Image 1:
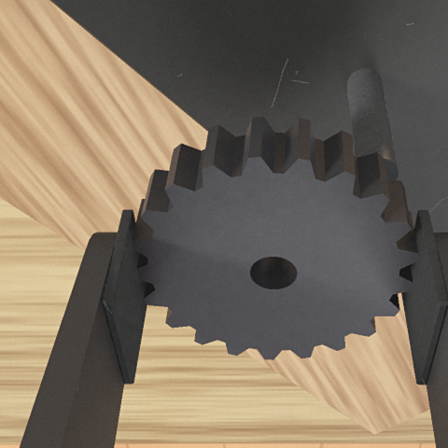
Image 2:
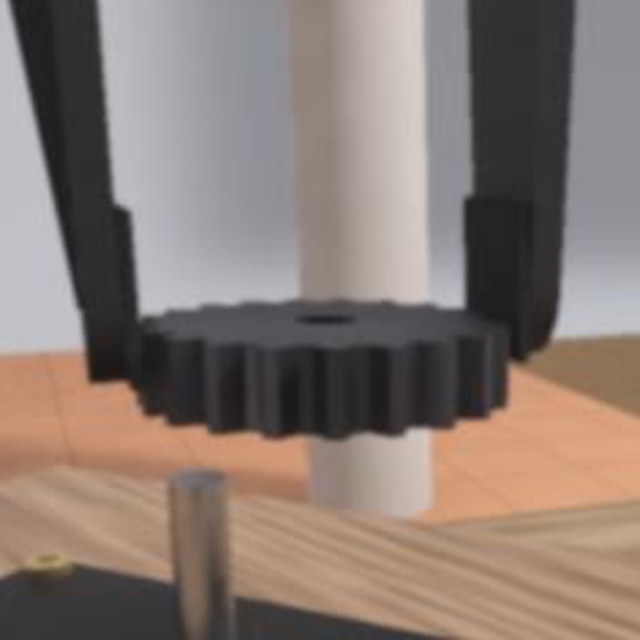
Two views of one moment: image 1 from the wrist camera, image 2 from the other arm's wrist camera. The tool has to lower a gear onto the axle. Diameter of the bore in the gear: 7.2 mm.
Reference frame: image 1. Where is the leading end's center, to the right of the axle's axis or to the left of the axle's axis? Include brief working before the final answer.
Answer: Leading end at (275, 231), axle at (377, 174)
Gap along the axis ≈ 6.3 mm
Pushed straight on, it lands at (275, 206)
Its miss has a component of 104.2 px left
Scale that way ≈ 6.13 px/mm
Offset = 104.2 / 6.13 = 17.0 mm
Final answer: Left
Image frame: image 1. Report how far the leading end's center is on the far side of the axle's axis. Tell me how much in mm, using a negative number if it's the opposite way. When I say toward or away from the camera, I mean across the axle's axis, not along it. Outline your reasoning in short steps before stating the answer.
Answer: Image 1: leading end at (275, 231), axle at (377, 174)
Image 2: leading end at (326, 398), axle at (196, 477)
Let g be the gap along the axis, d the offset away from image 1's camera, and s the offset to the right in image 1
s ≈ -17.0 mm
In image 1 it looks 6.3 mm out along the axis: 0.62 g + 0.78 d + 0.09 s = 6.3
In image 2 it looks 8.3 mm out along the axis: 0.96 g + 0.26 d - 0.05 s = 8.3
Solving: g = 6.4 mm, d = 4.9 mm
Final answer: 4.9
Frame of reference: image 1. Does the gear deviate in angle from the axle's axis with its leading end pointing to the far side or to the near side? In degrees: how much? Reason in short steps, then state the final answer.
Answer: If it were straight, the gear would be seen about 42° from end-on
It's seen about 42° from end-on
Its rear end leans 42 - 42 = 0°
Final answer: 0°
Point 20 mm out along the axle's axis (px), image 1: (391, 262)
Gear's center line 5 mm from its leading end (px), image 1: (274, 253)
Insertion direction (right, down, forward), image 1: [0.01, -0.73, 0.69]
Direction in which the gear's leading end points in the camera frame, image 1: [0.03, -0.73, 0.69]
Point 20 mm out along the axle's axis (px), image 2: (184, 294)
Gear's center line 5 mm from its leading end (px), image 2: (326, 356)
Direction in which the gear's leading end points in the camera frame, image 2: [-0.01, 0.97, 0.24]
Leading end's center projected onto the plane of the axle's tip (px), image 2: (328, 449)
